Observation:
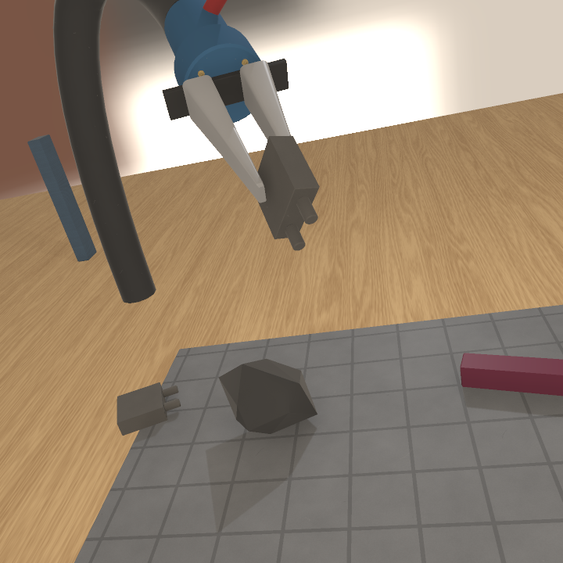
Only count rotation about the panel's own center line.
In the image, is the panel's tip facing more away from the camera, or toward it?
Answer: toward

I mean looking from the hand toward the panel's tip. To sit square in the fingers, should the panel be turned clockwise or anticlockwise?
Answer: clockwise

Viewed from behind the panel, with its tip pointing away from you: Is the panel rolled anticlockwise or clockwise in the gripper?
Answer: anticlockwise

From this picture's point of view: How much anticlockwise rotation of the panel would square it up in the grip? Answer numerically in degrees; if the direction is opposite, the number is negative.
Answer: 19
